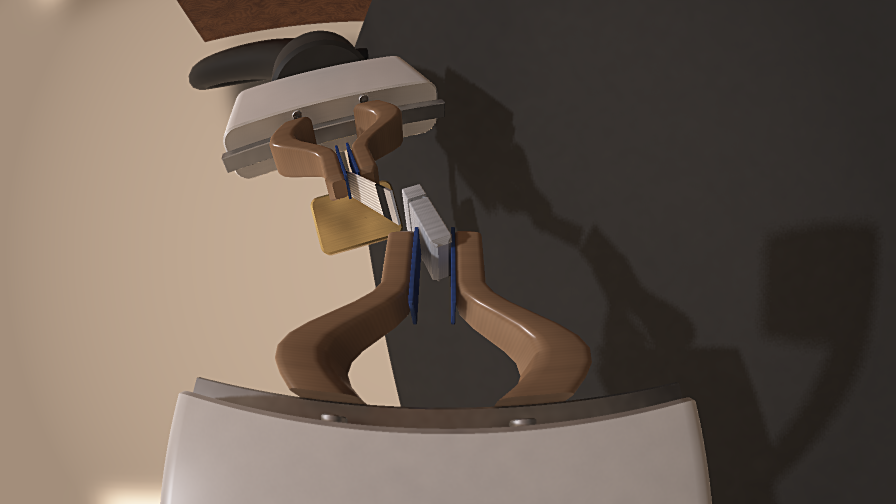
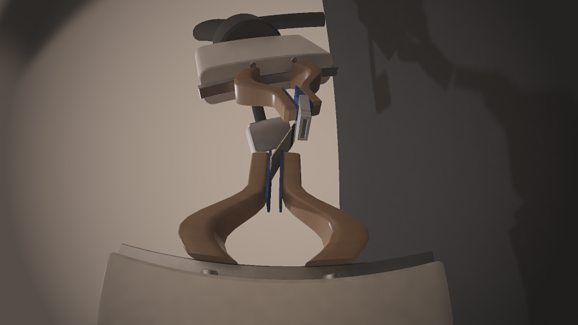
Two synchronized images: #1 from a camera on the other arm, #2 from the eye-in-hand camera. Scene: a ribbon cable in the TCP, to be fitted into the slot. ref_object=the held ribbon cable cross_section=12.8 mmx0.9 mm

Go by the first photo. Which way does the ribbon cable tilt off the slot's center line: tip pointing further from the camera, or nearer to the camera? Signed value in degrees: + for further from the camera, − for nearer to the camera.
-12
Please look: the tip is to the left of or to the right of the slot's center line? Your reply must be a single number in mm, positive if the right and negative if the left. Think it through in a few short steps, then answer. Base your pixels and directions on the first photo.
Tip at (395, 208), slot at (413, 208)
Gap along the axis ≈ 2.8 mm
Pushed straight in, it lands at (398, 213)
Its miss has a component of 16.1 px to the left
Scale that way ≈ 3.13 px/mm
Offset = 16.1 / 3.13 = 5.1 mm
Answer: -5.1
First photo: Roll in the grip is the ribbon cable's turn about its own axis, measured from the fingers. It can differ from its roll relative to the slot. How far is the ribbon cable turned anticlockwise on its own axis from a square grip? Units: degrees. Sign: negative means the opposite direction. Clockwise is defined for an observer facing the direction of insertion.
-4
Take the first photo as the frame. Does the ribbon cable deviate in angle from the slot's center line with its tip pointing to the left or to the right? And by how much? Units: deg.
right, 21°
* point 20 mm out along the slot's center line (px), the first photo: (394, 174)
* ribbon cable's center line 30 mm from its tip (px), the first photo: (356, 187)
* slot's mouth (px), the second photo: (304, 129)
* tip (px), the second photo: (295, 131)
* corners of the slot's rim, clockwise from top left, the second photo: (303, 119), (307, 119), (304, 138), (301, 138)
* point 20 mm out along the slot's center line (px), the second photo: (306, 155)
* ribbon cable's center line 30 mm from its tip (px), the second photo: (277, 158)
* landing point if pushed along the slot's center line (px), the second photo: (295, 128)
